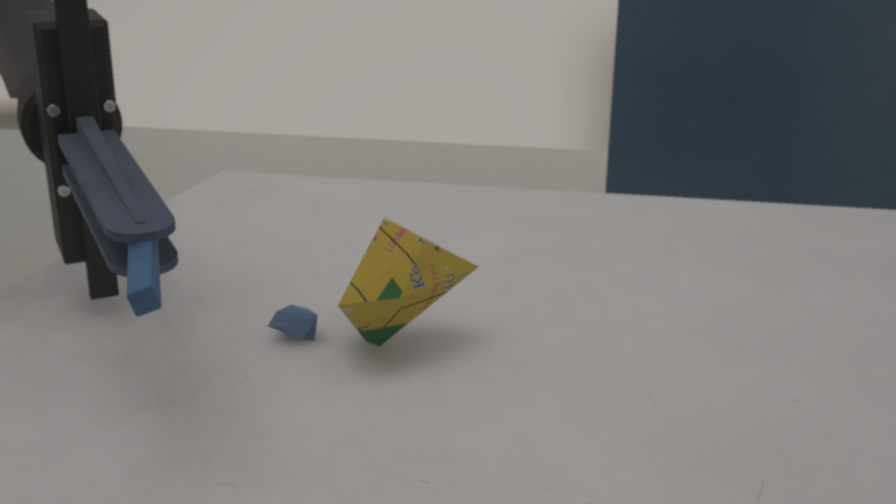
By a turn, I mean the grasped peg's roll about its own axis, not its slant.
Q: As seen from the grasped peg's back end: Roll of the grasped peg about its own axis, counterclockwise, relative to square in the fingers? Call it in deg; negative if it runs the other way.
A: -17.0
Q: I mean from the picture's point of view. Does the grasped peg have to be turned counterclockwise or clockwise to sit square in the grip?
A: Clockwise
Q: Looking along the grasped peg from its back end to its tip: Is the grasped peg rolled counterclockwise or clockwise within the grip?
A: Clockwise
